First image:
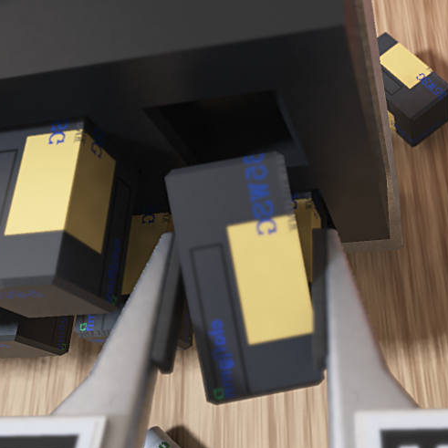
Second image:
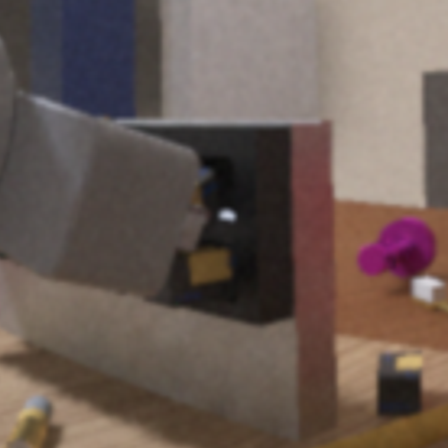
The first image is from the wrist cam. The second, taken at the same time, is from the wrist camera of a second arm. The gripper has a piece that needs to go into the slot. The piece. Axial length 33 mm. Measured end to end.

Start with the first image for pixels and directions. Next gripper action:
Swing the piece's rear end 14° left and 20° towards the camera, pivoting on its tip. Turn it 12° counterclockwise, as seen from its rear end. Then slide it straight in.
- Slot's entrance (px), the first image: (232, 138)
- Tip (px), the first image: (229, 168)
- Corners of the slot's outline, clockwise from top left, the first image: (153, 112), (270, 96), (299, 161), (201, 172)
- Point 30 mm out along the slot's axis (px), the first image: (219, 329)
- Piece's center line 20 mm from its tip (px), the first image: (254, 299)
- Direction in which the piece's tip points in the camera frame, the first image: [-0.18, -0.98, 0.00]
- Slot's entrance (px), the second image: (212, 186)
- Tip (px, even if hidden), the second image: (200, 186)
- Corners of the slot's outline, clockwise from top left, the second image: (195, 158), (230, 160), (231, 214), (196, 210)
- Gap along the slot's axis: 5 mm
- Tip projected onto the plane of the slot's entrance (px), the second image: (212, 185)
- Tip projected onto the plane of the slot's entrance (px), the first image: (231, 138)
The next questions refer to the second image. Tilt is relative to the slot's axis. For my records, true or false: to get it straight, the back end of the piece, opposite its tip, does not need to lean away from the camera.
False
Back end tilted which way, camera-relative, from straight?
Toward the camera.
